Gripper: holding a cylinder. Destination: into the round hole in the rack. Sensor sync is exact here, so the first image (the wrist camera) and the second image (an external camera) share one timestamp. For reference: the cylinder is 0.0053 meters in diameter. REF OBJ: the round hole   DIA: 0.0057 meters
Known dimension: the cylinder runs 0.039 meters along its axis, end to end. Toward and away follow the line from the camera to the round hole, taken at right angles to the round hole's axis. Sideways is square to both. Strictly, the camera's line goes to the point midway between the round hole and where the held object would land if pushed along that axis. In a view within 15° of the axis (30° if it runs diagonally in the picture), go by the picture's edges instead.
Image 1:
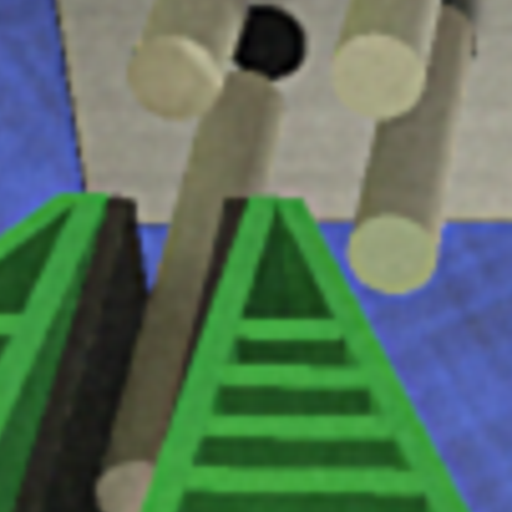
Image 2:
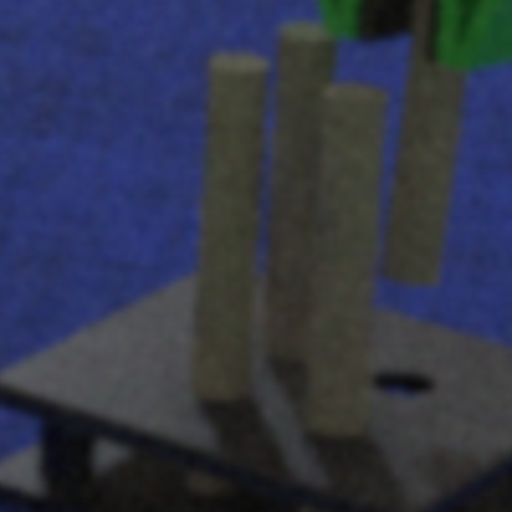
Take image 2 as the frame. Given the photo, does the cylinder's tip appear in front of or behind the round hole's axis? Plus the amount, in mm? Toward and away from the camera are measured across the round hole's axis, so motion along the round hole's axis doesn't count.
in front, 0.1 mm

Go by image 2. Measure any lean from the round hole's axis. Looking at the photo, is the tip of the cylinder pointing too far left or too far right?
It's pointing too far left.

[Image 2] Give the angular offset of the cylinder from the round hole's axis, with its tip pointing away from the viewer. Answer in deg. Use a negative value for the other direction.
-6

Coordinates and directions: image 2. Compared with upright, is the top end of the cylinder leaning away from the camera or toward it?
away
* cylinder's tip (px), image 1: (245, 105)
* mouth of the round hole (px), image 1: (266, 42)
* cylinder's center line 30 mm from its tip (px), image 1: (171, 395)
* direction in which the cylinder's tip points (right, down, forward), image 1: [0.01, -0.65, 0.76]
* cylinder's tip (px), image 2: (409, 278)
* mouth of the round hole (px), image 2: (402, 382)
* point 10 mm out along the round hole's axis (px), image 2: (409, 276)
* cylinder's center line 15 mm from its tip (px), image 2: (432, 111)
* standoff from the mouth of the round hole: 9.9 mm
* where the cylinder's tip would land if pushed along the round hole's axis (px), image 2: (402, 383)
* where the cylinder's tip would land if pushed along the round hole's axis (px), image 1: (265, 41)
